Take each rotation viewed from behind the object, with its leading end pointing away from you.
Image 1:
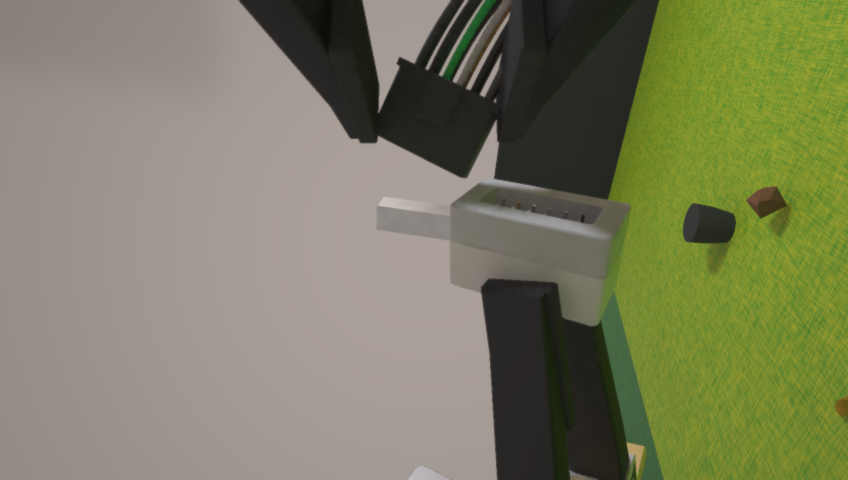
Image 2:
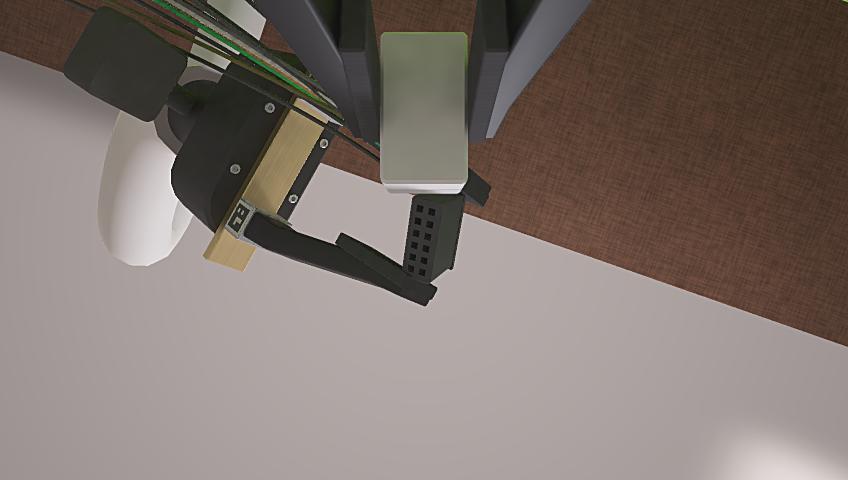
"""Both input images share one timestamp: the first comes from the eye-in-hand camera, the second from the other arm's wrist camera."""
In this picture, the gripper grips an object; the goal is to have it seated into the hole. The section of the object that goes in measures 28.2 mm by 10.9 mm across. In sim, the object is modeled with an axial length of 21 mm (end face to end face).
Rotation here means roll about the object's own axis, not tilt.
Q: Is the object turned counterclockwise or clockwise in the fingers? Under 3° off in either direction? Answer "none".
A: Clockwise

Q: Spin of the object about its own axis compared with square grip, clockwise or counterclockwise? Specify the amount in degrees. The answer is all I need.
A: Clockwise, 12°
